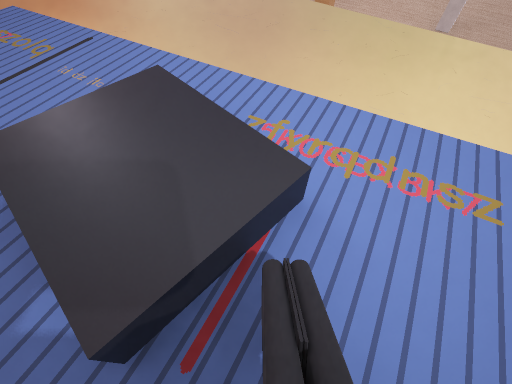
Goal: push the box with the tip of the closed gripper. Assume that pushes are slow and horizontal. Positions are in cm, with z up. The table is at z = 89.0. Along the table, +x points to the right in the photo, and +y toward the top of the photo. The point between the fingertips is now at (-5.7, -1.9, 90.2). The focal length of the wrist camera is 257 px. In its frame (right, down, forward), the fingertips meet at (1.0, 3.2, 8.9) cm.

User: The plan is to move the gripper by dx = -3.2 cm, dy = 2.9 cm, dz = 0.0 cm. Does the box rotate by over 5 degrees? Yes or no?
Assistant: No

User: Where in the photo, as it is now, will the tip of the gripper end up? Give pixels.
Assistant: (202, 213)
